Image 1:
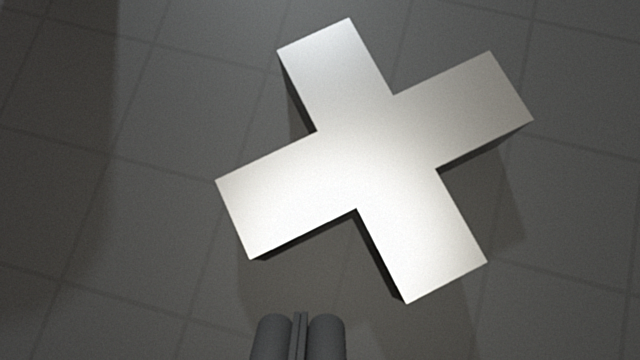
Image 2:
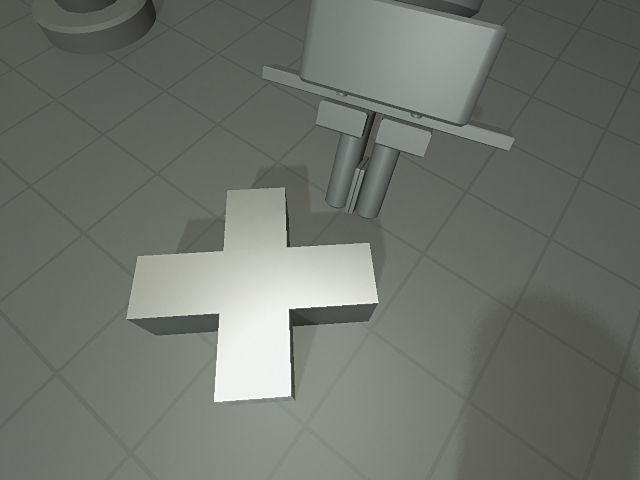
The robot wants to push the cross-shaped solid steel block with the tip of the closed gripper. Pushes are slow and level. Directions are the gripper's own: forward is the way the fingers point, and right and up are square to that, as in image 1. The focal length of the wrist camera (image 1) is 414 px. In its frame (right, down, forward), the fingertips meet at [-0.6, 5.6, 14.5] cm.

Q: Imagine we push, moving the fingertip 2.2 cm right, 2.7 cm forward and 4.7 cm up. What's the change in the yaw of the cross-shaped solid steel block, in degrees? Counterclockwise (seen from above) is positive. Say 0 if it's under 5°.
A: 0
